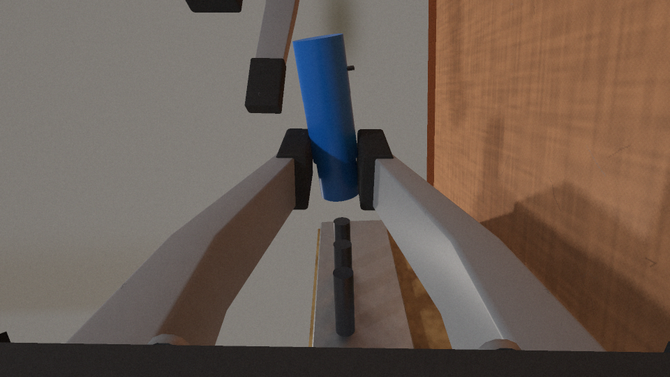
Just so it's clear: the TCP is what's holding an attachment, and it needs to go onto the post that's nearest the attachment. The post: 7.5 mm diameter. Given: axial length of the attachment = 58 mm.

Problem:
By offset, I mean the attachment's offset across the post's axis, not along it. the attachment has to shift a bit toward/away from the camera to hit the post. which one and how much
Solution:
toward, 1.3 mm
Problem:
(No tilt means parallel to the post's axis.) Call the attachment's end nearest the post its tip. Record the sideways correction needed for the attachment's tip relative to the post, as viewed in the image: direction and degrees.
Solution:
Left, 5.8°
